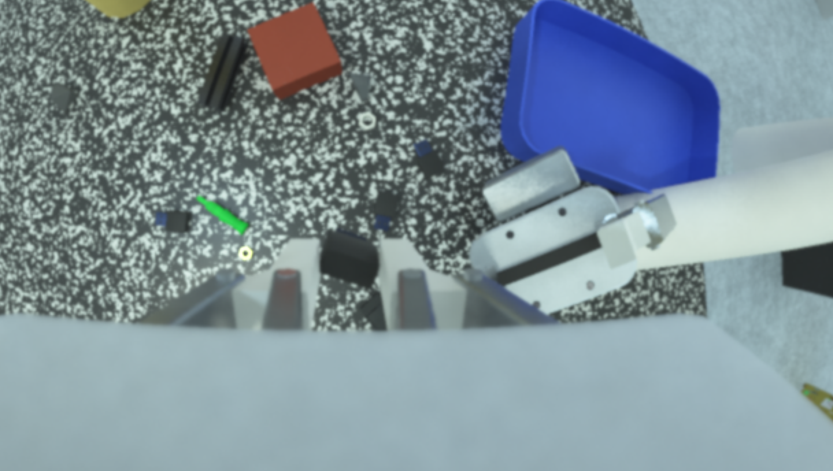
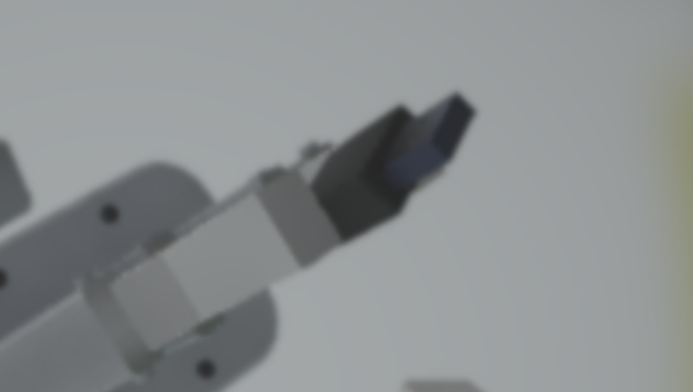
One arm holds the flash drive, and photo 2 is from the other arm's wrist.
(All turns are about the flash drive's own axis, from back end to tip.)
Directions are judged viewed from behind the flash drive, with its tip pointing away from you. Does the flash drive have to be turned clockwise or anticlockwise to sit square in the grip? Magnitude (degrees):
20 deg anticlockwise
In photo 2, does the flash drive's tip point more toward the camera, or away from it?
toward
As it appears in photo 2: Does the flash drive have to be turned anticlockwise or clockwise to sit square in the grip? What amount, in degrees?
20 deg clockwise
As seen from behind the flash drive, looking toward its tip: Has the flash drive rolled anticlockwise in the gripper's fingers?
no
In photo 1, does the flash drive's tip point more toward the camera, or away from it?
away
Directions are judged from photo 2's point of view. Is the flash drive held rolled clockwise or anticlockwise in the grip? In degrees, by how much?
20 deg anticlockwise
